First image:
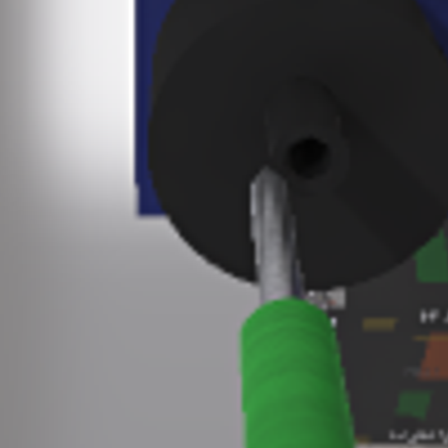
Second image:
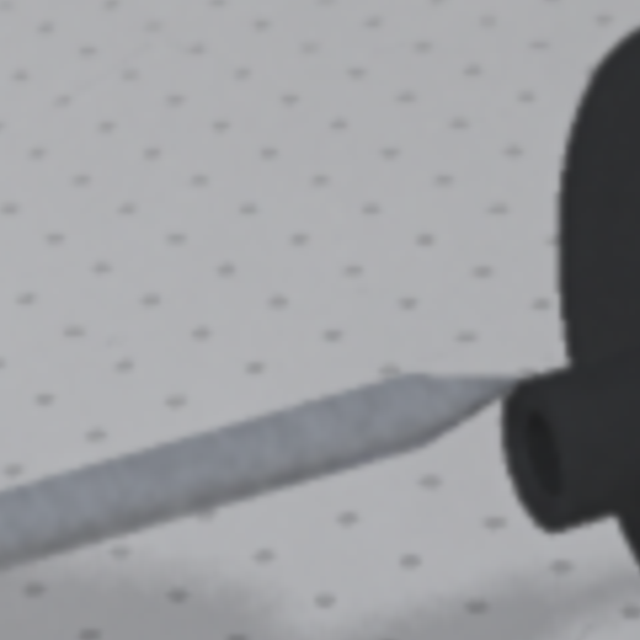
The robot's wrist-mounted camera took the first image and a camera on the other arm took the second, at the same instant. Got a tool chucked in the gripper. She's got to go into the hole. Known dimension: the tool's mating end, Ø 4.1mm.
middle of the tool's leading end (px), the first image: [266, 167]
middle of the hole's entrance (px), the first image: [310, 160]
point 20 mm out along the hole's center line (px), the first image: [329, 249]
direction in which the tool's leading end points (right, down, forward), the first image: [0.01, -0.29, 0.96]
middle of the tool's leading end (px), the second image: [515, 381]
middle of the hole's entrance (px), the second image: [536, 457]
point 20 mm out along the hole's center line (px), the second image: [201, 558]
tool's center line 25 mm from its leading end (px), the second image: [85, 506]
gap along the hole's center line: 1 mm
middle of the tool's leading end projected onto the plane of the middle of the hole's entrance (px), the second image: [534, 376]
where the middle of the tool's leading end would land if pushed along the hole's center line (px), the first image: [265, 162]
